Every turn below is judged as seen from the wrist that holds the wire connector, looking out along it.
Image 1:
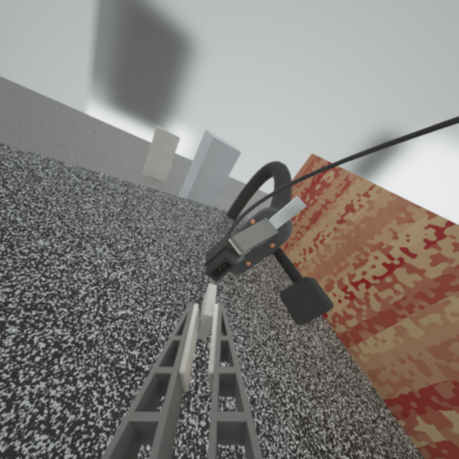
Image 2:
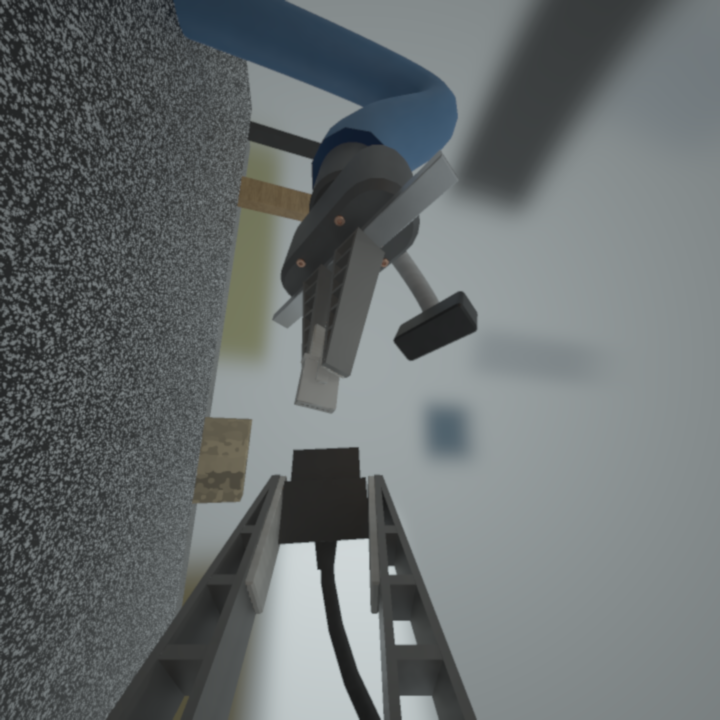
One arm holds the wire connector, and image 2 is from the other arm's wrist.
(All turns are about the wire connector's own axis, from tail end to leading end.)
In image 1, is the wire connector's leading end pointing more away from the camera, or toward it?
away
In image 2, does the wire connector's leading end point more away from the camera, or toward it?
toward
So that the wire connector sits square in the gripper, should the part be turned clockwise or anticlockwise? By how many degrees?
anticlockwise, 17 degrees
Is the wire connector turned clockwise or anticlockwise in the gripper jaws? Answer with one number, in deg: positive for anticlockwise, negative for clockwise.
-17
